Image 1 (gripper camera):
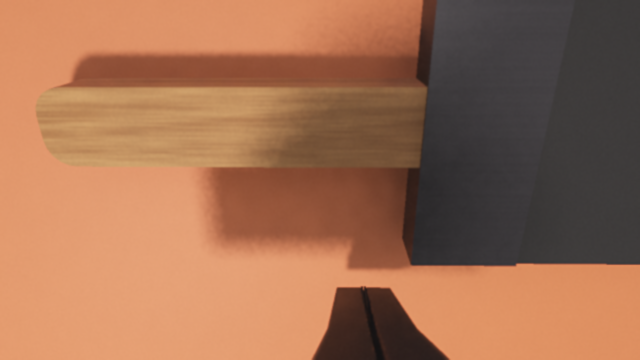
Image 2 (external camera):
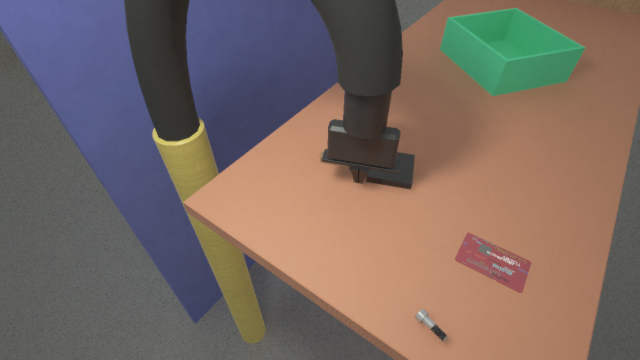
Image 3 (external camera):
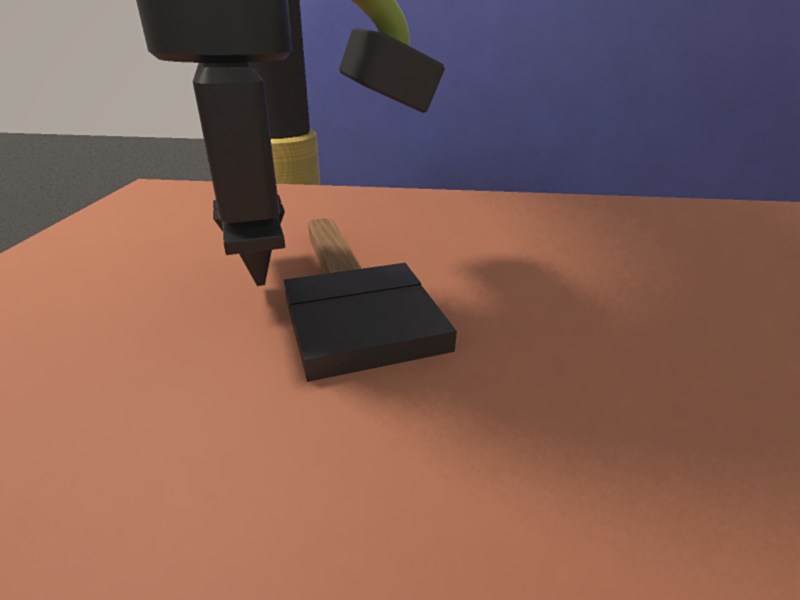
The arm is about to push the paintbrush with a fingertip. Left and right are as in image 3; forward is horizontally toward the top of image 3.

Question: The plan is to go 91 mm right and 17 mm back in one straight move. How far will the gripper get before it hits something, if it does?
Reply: About 10 mm
